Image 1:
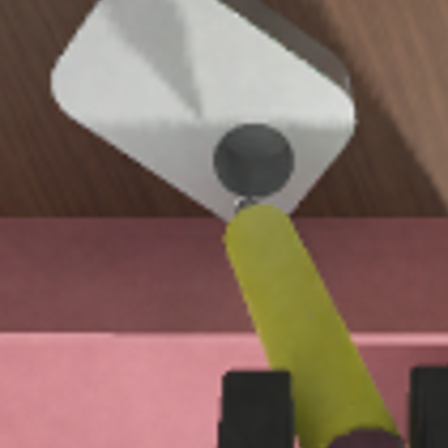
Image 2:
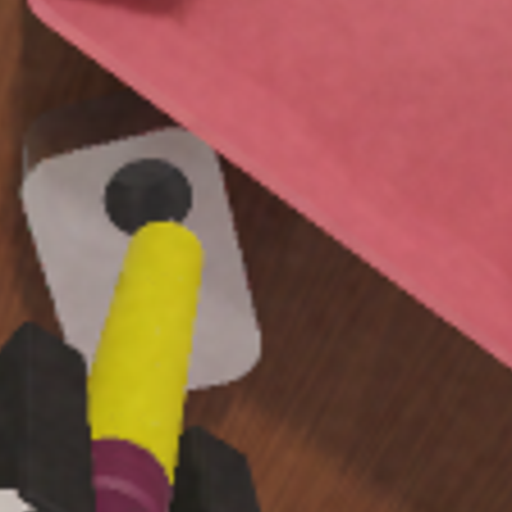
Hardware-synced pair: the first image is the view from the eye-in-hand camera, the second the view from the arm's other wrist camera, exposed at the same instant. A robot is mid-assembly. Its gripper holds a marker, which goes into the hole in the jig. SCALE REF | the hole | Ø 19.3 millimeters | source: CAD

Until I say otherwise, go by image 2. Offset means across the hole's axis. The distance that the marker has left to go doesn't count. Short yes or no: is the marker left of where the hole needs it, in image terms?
No
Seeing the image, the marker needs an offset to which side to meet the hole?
The left
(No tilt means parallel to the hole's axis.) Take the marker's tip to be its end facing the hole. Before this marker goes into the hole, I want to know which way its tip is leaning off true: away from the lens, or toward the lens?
Away from the lens
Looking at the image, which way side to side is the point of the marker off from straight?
Right
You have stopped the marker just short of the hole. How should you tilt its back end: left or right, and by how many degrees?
Right, 7.4°
